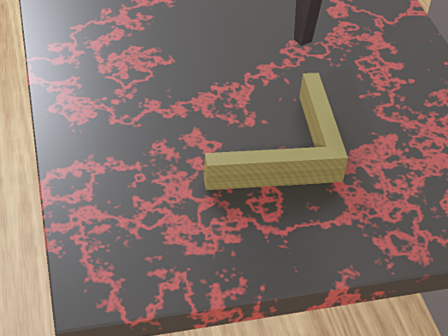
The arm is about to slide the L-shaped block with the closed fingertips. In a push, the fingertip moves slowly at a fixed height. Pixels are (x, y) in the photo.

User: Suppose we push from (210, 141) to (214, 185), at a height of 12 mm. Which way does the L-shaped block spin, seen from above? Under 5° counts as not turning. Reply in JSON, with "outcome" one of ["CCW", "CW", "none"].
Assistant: {"outcome": "CCW"}
